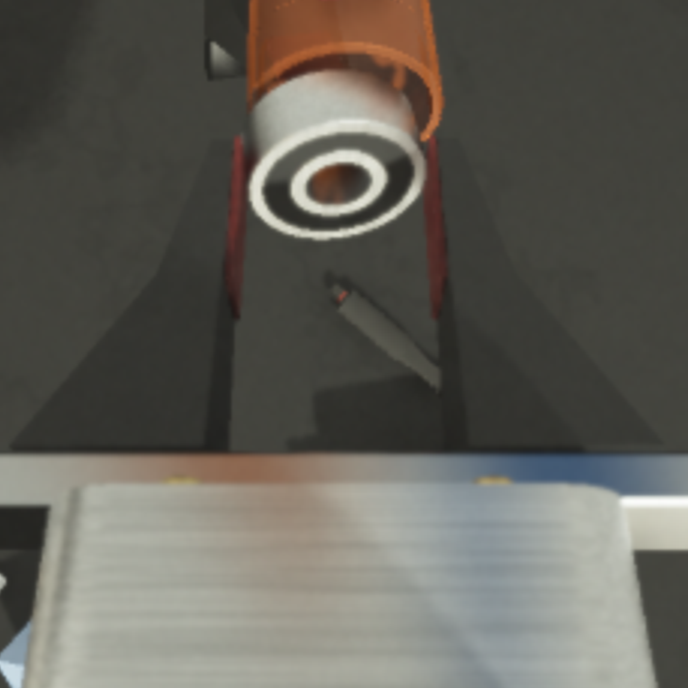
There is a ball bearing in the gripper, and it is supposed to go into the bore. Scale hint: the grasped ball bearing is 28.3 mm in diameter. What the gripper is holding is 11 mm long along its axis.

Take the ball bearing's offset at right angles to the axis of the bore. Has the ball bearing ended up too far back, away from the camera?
Yes
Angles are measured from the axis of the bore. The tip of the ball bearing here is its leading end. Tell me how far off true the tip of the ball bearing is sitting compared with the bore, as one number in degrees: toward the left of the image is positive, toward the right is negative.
6.6°
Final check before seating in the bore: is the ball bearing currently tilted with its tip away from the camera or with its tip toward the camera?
It is tilted with its tip 3.4° away from the camera.
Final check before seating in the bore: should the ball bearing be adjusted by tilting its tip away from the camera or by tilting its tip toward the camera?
It should be adjusted by tilting its tip 3.4° toward the camera.
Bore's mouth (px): (345, 113)
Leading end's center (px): (328, 134)
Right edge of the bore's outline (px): (432, 108)
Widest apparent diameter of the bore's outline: 175 px
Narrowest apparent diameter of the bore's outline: 114 px
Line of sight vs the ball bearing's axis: 47.9°
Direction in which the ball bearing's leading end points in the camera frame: [-0.15, -0.77, 0.62]
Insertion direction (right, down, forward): [-0.04, -0.82, 0.58]
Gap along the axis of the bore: 2 mm
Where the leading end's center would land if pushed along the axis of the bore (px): (327, 122)
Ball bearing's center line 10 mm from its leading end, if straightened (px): (330, 183)
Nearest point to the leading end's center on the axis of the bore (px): (345, 125)
